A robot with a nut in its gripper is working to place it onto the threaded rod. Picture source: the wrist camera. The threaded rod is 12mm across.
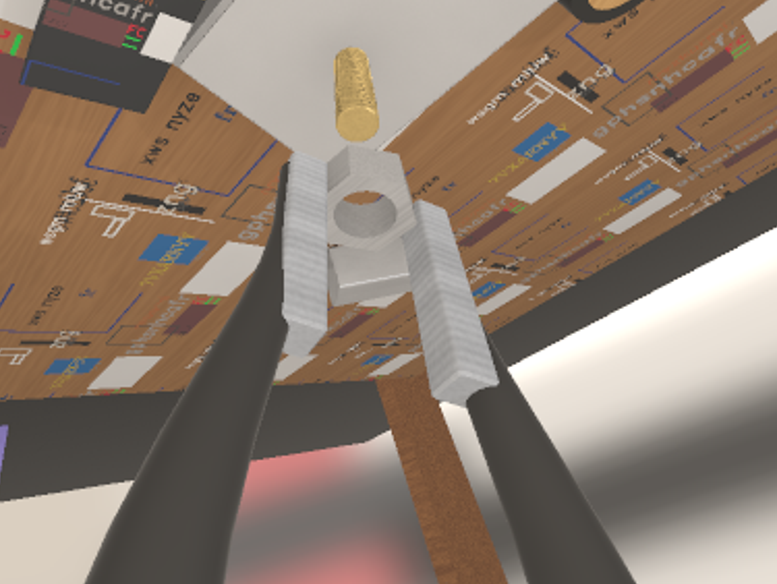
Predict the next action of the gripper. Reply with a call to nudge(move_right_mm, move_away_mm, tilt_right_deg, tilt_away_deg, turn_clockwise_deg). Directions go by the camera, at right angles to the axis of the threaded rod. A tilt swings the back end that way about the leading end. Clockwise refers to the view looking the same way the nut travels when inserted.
nudge(0.5, 0.1, 0, 0, 0)
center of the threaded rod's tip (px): [357, 125]
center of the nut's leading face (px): [361, 182]
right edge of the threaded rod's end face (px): [379, 123]
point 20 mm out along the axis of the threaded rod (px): [362, 172]
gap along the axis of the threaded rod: 24 mm
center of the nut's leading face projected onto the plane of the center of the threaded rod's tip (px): [356, 125]
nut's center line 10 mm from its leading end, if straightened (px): [365, 214]
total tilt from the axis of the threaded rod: 0°
